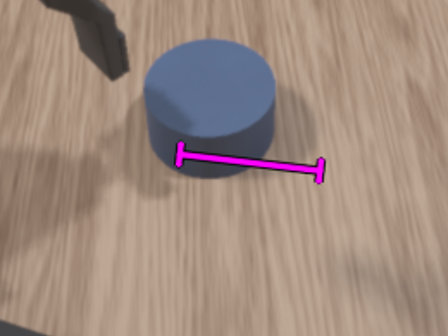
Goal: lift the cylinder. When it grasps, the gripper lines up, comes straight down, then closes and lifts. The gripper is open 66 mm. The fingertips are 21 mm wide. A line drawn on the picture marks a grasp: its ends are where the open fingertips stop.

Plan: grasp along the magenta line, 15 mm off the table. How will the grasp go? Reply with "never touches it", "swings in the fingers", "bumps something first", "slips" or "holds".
bumps something first
